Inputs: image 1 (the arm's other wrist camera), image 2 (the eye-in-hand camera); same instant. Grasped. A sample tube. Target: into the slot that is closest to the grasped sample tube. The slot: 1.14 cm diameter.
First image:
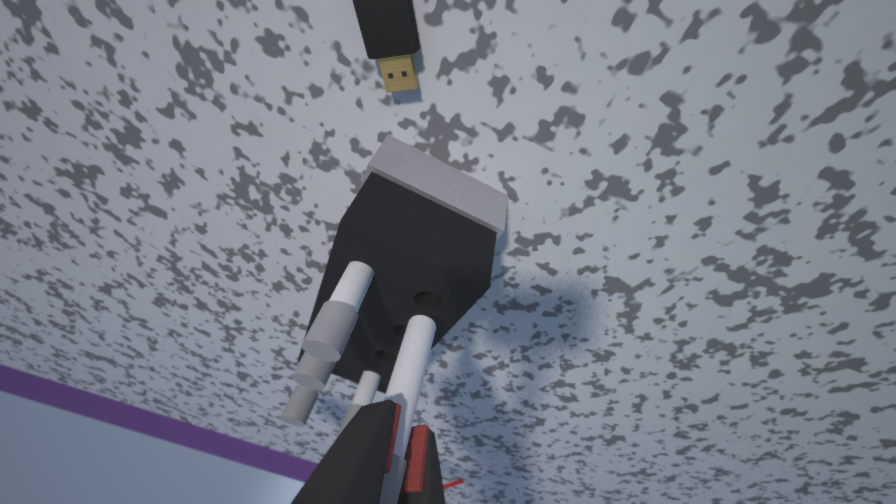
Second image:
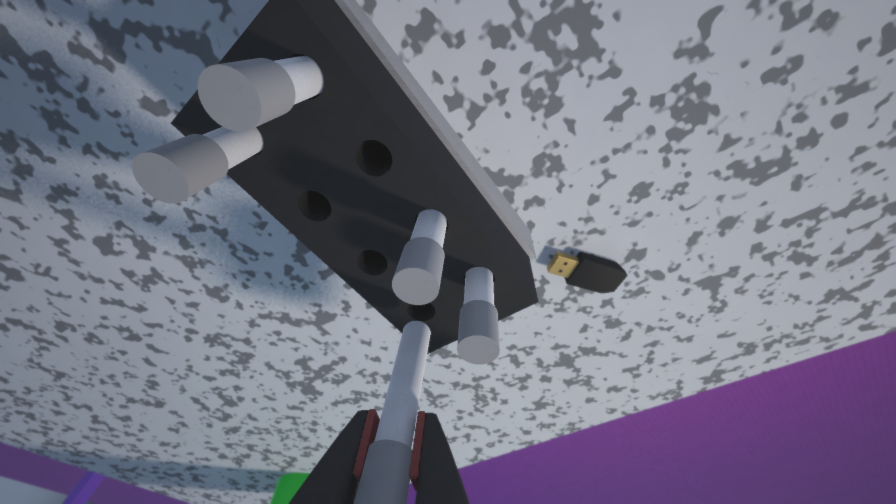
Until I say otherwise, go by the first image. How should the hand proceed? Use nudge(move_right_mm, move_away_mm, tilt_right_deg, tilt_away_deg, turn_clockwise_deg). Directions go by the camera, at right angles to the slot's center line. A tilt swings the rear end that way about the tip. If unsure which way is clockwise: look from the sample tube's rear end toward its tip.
nudge(-0.2, 0.3, 0, 0, 0)
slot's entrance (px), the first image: [428, 301]
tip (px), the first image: [423, 322]
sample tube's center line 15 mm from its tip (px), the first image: [412, 360]
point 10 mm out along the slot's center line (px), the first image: [422, 323]
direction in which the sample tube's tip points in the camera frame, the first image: [0.18, -0.68, 0.71]
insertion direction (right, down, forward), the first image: [0.18, -0.68, 0.71]
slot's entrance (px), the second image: [420, 310]
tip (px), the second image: [417, 329]
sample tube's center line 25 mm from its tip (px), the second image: [404, 389]
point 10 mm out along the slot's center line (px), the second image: [416, 329]
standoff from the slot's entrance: 9.8 mm
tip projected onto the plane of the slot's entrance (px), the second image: [421, 311]
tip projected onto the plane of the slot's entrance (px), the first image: [429, 300]
